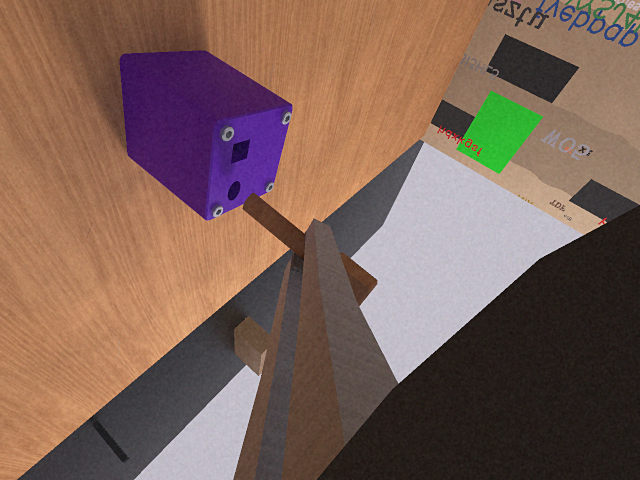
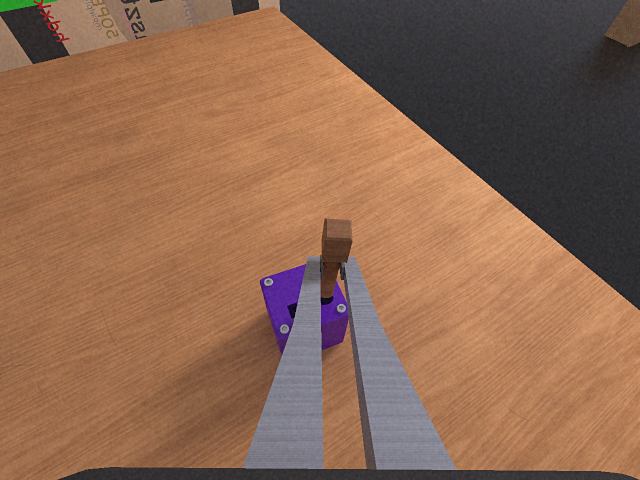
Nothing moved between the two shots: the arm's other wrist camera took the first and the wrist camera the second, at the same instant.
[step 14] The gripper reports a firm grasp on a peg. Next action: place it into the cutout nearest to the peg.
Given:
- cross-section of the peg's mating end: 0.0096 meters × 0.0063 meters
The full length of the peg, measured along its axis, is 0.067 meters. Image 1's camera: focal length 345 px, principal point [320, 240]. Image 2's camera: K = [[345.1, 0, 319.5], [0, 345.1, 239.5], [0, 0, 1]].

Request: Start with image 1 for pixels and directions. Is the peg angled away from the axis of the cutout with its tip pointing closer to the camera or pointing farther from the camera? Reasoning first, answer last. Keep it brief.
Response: If it were straight, the peg would be seen about 61° from end-on
It's seen about 65° from end-on
Its rear end leans 65 - 61 = 4° farther from the camera, so its tip points closer to the camera
Answer: closer

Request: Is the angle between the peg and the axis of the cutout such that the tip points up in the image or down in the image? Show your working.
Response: Tip at [248, 201]
50 mm back along its center line: [334, 271]
If it were straight, that would be at [335, 267]
The difference has a component of 4.1 px down in the image
At about 2.41 px/mm, that's 4.1 / 2.41 = 1.7 mm
Its rear end leans asin(1.7 / 50) = 2° that way, so its tip points up in the image
Answer: up

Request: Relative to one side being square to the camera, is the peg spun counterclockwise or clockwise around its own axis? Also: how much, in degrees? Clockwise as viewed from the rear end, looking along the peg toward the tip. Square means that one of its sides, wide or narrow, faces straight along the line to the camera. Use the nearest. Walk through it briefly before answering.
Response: Across its tip, its midline runs from [244, 209] to [253, 192]
Square to the camera, that would run from [242, 209] to [255, 193]
So it's rolled about 24° counterclockwise
Answer: 24° counterclockwise

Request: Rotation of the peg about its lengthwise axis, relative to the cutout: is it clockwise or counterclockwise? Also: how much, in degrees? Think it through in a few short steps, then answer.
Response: Across its tip, its midline runs from [244, 209] to [253, 192]
Matched to the cutout, that would run from [246, 208] to [251, 193]
So it's rolled about 22° clockwise
Answer: 22° clockwise
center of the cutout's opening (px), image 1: [234, 190]
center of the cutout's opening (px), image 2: [325, 299]
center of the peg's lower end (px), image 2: [325, 293]
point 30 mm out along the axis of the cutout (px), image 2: [327, 278]
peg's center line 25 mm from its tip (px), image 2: [329, 273]
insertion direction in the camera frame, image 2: [-0.02, 0.56, 0.83]
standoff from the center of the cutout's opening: 9.6 mm
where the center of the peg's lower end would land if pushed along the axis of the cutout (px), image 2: [325, 299]
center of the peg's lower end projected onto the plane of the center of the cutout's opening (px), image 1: [233, 189]

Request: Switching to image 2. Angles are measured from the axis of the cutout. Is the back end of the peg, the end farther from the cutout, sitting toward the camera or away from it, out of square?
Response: Away from it
